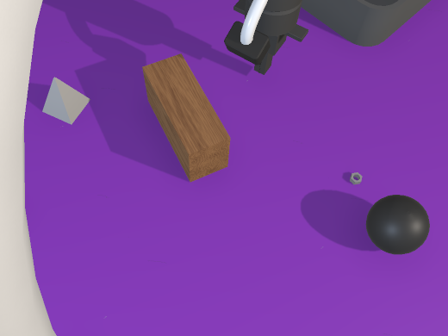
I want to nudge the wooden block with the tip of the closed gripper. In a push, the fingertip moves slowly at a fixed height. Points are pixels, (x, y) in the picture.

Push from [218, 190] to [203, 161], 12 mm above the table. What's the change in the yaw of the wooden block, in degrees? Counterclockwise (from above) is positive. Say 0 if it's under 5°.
0
